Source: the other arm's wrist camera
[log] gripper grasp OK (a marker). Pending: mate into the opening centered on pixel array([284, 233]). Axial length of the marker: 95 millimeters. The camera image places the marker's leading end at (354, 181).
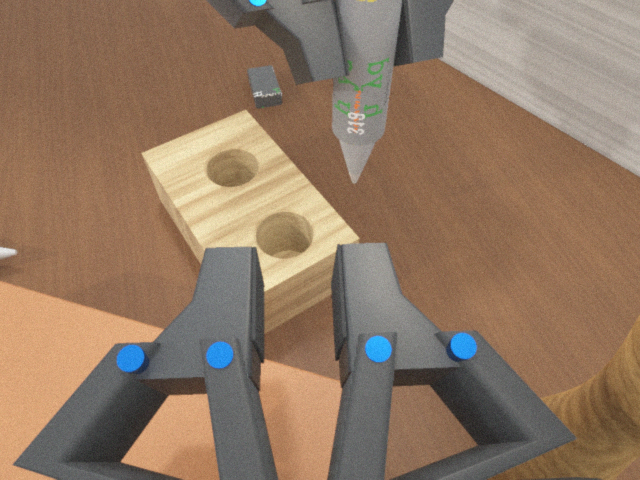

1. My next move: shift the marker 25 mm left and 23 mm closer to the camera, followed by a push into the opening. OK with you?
Yes. It's already straight, so go ahead.

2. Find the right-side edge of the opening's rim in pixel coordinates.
(313, 233)

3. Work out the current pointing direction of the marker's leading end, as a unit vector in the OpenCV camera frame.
[0.01, 0.57, 0.82]

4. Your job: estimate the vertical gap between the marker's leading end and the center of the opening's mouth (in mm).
1

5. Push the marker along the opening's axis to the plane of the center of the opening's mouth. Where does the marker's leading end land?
(354, 183)

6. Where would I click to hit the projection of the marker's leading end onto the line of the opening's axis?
(284, 231)
